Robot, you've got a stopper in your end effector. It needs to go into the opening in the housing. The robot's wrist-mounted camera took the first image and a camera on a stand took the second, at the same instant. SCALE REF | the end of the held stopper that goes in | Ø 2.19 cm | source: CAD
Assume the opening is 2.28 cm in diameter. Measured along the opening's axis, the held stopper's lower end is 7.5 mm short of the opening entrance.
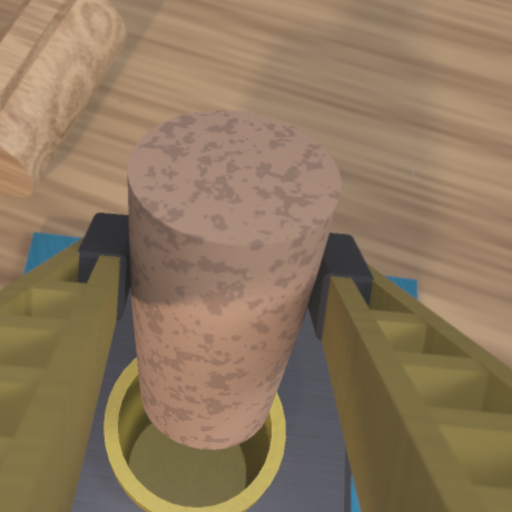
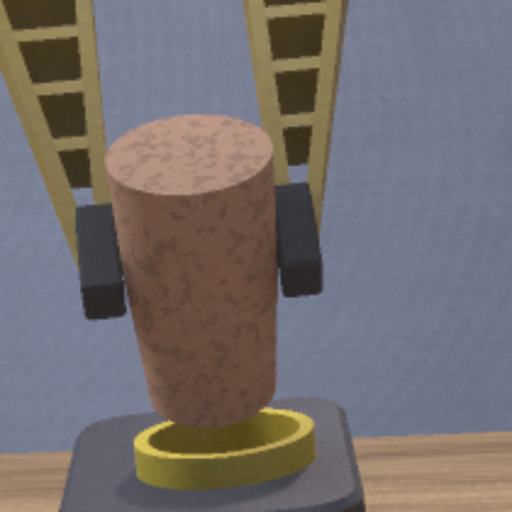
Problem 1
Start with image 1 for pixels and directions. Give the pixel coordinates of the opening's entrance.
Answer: (194, 424)
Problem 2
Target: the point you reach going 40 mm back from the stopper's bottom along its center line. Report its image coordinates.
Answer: (233, 171)
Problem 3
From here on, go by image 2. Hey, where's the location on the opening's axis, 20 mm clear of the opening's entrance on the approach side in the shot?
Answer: (211, 302)
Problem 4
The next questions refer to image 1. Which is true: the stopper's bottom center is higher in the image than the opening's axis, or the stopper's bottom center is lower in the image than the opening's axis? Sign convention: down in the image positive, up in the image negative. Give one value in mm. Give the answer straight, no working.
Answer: -3.2
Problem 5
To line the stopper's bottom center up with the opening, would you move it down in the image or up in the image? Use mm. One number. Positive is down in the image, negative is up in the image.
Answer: 3.2
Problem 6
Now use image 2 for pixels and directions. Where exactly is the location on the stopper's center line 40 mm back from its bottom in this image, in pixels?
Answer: (189, 153)
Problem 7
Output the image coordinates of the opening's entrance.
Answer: (224, 432)
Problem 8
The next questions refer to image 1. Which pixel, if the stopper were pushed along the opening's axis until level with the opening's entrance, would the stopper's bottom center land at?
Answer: (203, 403)
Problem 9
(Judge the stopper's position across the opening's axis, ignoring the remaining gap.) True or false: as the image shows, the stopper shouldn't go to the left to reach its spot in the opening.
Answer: False
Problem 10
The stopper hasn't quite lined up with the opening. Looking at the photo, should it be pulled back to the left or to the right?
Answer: It should be pulled back to the left.
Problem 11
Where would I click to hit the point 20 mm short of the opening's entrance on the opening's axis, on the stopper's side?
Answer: (200, 389)
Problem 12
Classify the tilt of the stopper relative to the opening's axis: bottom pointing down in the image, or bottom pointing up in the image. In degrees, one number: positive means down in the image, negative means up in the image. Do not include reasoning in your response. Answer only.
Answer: 21
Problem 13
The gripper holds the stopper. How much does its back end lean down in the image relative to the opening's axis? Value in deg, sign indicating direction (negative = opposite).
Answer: -21
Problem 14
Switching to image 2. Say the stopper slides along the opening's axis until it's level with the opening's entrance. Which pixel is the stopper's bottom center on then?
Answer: (217, 439)
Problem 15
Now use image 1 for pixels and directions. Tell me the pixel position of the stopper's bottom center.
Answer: (205, 390)
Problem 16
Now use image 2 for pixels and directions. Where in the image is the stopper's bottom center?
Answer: (213, 390)
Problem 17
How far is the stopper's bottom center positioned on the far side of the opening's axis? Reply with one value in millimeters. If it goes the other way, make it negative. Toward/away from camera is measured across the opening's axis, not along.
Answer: -3.3
